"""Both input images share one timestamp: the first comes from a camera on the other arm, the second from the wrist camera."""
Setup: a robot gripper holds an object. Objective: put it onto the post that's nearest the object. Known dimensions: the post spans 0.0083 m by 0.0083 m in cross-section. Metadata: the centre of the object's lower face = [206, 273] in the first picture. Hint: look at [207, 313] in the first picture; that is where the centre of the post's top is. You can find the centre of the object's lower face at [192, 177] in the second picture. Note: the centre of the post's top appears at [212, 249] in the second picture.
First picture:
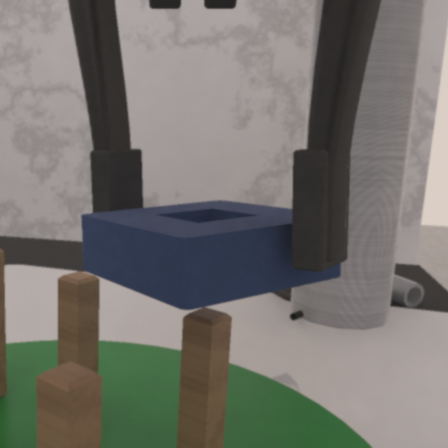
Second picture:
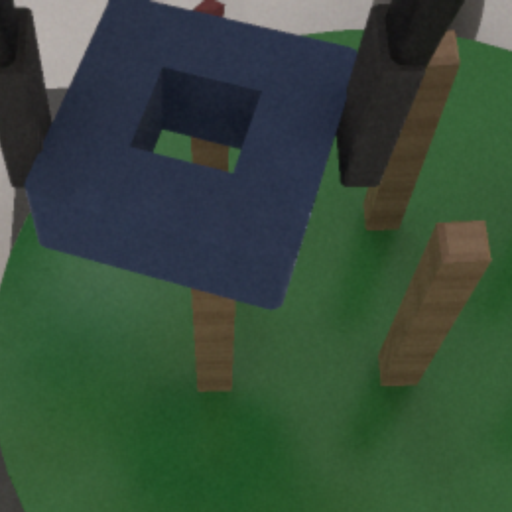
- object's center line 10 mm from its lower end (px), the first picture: [206, 228]
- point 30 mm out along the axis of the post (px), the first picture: [215, 187]
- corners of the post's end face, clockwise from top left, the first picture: [189, 313], [204, 306], [226, 313], [211, 319]
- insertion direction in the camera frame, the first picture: [-0.04, 0.98, 0.22]
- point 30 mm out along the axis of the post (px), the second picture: [211, 124]
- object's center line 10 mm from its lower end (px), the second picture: [195, 133]
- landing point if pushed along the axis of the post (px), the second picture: [194, 221]
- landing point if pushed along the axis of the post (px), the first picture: [203, 323]
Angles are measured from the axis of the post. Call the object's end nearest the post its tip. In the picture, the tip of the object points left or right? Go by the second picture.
left
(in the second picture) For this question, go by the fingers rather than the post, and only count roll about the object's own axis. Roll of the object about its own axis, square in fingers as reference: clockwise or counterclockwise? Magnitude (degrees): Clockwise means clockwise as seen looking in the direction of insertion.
17.8° clockwise
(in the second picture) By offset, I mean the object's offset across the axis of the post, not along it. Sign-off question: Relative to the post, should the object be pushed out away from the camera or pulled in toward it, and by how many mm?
In toward the camera, 6 mm
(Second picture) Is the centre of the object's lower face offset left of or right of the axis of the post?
left
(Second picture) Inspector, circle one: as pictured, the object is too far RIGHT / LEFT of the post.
Left
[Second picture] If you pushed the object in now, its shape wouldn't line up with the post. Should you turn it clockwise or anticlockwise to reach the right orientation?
Turn it anticlockwise.
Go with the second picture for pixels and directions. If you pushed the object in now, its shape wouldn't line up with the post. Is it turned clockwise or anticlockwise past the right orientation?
It's turned clockwise past it.
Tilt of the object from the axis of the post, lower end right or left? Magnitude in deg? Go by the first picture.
3.7° right
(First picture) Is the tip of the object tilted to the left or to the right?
The tip is tilted to the right.
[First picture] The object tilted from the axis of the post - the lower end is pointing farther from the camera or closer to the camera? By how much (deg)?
2.2° closer
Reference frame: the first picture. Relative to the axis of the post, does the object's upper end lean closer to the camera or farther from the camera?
farther
